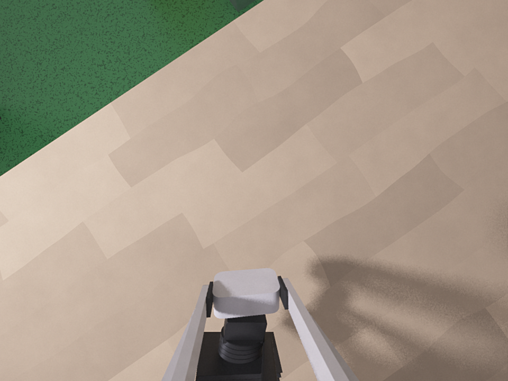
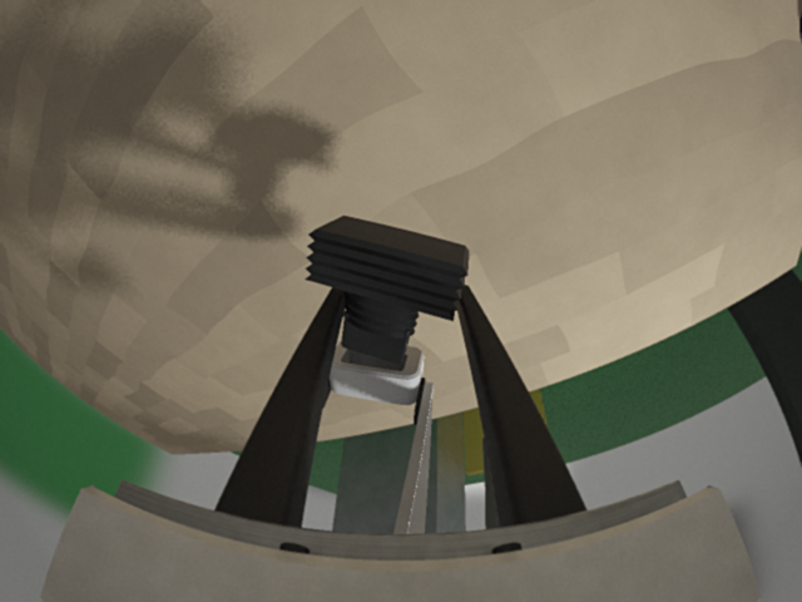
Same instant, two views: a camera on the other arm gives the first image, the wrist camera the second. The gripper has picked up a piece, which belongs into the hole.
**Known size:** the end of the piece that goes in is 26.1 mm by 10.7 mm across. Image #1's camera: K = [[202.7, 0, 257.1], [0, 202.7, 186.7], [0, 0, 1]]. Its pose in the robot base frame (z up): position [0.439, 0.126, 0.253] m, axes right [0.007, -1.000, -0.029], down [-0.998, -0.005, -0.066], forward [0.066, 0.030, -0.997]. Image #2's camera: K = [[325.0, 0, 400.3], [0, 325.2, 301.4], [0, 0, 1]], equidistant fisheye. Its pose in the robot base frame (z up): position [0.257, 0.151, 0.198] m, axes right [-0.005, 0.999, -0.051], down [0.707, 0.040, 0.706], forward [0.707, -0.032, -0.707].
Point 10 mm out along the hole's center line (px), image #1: x=247, y=317
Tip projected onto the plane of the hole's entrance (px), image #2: x=374, y=361
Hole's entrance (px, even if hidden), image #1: x=247, y=304
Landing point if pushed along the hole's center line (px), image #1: x=246, y=307
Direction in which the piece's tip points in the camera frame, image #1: [0.17, -0.96, -0.24]
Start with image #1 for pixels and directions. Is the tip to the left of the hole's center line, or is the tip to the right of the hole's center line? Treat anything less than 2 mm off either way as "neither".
neither
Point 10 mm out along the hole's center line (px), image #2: x=373, y=339
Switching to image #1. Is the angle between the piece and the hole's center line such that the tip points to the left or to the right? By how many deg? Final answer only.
Right, 10°
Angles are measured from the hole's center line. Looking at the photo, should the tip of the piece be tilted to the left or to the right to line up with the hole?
To the left.
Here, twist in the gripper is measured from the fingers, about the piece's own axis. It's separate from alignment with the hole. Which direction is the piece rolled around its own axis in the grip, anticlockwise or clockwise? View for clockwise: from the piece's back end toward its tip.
Clockwise
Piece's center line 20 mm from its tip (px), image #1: x=242, y=339
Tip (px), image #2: x=373, y=349
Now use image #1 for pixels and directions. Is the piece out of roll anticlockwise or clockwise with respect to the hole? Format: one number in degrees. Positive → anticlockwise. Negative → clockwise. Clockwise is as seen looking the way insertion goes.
-1
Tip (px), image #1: x=246, y=315
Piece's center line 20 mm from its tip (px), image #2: x=381, y=307
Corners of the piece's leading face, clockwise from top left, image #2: x=350, y=334, x=404, y=350, x=399, y=364, x=341, y=346
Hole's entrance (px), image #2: x=374, y=358
